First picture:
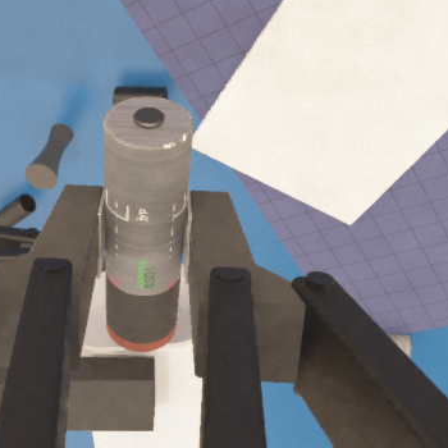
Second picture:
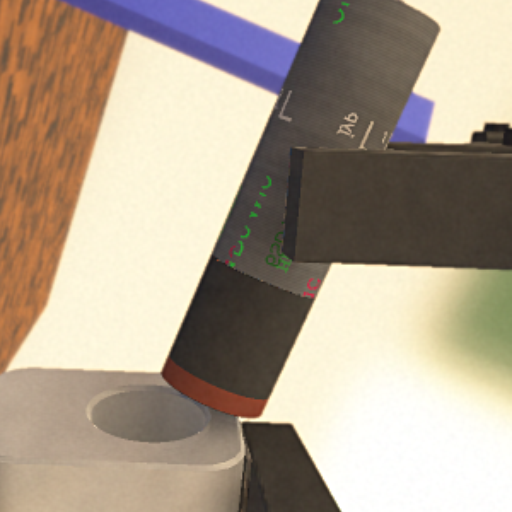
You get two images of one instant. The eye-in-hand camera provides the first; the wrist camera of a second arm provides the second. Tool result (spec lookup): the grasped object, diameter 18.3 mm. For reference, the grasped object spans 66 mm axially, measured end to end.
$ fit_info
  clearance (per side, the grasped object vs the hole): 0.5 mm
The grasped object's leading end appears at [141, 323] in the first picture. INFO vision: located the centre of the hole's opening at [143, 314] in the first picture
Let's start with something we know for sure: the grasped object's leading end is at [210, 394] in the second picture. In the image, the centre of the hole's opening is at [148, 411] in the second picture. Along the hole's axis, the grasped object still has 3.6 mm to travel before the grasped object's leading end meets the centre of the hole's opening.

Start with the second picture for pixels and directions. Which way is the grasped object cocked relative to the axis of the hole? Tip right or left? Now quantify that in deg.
left, 19°
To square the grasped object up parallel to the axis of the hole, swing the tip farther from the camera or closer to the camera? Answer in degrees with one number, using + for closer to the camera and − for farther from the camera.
-11
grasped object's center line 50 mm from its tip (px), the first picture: [146, 176]
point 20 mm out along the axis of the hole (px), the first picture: [135, 248]
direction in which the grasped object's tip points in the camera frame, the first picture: [-0.01, 0.79, 0.61]
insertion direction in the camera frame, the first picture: [0.12, 0.95, 0.30]
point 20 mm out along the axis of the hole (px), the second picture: [154, 300]
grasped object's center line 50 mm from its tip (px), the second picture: [339, 103]
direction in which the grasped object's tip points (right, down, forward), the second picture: [-0.36, 0.89, 0.27]
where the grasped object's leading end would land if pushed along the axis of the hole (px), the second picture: [208, 413]
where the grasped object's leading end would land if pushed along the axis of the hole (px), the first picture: [142, 335]
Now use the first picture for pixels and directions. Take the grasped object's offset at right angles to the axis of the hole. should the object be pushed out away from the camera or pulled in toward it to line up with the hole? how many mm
pushed out away from the camera, 10 mm
